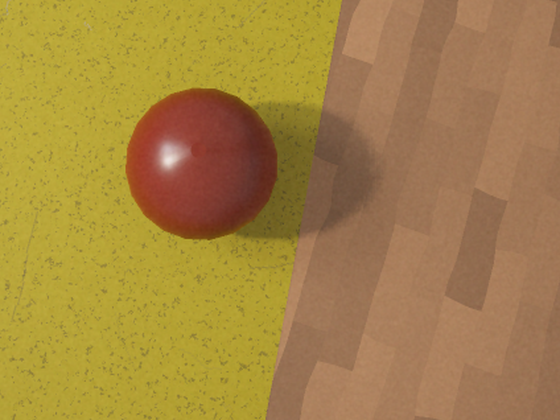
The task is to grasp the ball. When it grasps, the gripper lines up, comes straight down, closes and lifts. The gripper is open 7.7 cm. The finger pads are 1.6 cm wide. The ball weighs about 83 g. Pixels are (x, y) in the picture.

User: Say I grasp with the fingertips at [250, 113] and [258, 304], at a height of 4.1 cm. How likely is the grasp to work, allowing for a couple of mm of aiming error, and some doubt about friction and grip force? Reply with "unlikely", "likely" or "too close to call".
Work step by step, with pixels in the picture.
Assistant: Way in: a finger hits the ball at [232, 106].
Answer: unlikely
